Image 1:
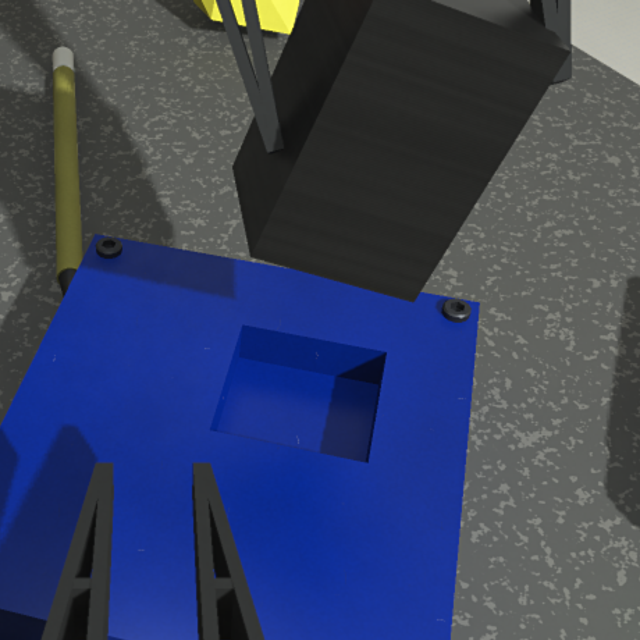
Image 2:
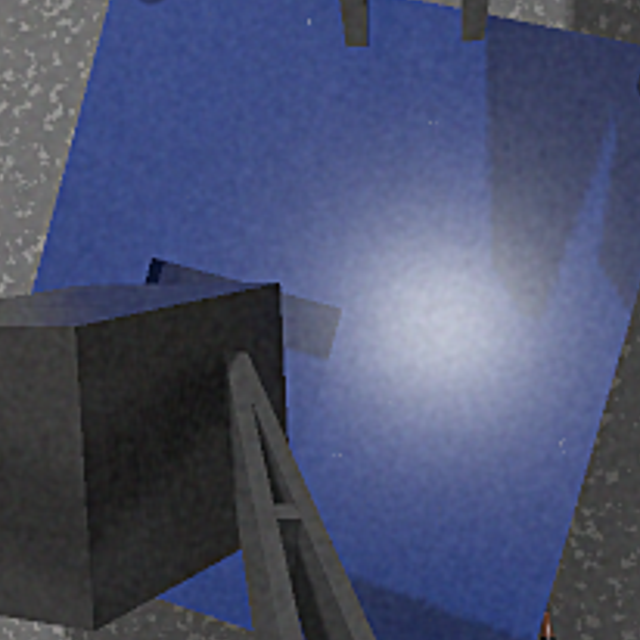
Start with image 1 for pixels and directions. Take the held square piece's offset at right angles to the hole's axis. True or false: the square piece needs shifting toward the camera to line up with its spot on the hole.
True

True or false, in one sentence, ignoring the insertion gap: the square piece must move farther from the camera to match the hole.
False, it must not move farther from the camera.

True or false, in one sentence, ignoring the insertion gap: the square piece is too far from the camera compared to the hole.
True, it is too far from the camera.

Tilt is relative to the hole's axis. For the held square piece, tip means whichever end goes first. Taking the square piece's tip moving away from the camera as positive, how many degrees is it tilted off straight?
-11.2°

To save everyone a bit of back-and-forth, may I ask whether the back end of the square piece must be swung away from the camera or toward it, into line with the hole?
Toward

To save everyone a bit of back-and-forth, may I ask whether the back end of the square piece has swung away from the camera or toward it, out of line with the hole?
Away

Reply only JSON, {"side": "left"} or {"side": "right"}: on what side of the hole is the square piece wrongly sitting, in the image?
{"side": "left"}

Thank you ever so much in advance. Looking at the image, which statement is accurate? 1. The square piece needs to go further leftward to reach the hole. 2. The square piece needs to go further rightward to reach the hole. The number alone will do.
2

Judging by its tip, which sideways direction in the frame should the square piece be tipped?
Right

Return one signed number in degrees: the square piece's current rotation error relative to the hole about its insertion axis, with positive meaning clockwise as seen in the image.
-16.5
